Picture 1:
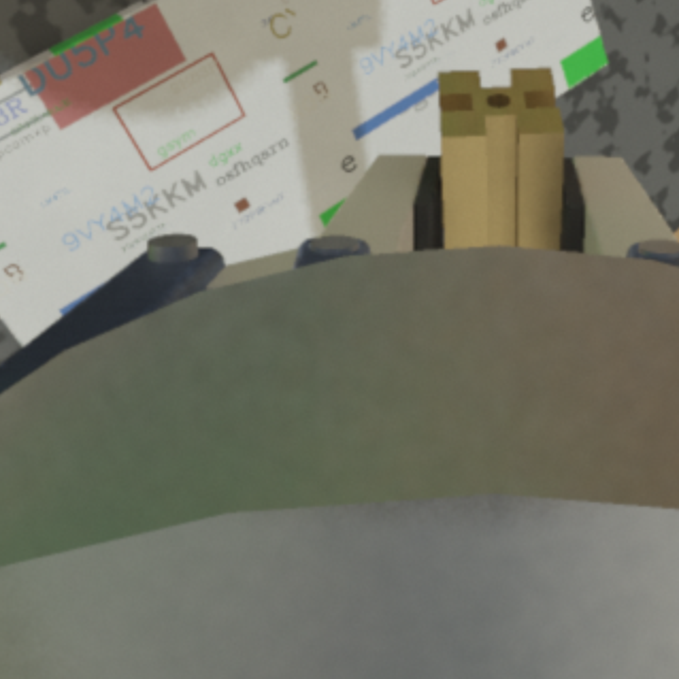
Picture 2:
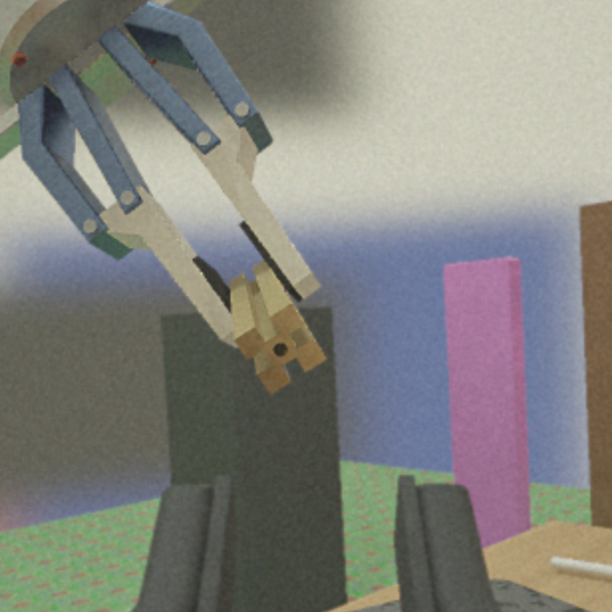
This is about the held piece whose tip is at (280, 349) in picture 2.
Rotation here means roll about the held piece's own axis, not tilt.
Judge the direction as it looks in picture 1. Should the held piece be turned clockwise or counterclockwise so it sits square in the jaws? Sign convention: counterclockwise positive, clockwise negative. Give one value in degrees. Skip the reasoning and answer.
-4
